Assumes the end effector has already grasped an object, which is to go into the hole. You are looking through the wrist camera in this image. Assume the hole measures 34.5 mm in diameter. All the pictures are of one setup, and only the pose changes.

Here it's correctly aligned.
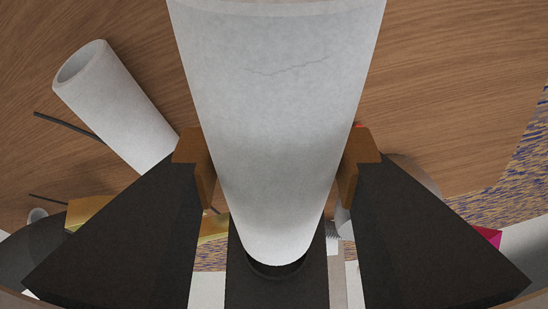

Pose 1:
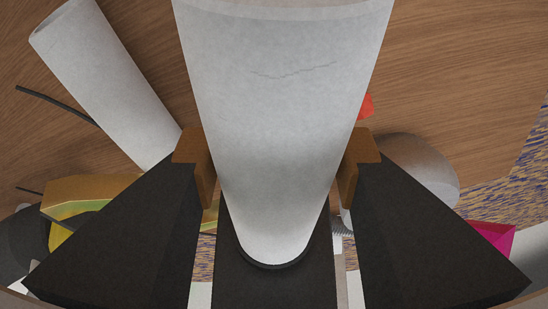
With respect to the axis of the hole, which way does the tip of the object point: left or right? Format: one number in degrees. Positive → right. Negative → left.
-1
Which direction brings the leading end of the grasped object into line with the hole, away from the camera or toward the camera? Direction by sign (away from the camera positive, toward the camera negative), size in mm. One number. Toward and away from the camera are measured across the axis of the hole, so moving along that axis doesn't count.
+0.1
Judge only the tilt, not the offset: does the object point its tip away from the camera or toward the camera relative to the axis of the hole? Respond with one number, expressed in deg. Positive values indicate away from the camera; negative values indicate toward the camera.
+3
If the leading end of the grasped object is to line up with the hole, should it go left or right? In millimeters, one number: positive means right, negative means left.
-0.2
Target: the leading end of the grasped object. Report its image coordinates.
(273, 228)

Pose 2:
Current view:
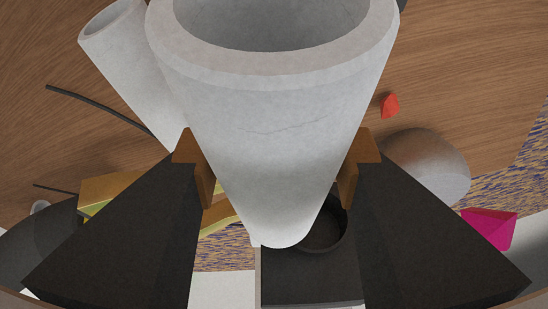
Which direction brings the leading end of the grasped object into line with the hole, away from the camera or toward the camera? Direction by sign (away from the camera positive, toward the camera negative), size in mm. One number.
+5.9
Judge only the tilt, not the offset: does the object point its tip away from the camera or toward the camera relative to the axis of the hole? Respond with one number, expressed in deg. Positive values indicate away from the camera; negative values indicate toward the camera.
+8
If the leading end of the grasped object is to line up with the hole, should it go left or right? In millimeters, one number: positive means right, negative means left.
+18.9
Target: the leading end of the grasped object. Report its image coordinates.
(278, 212)
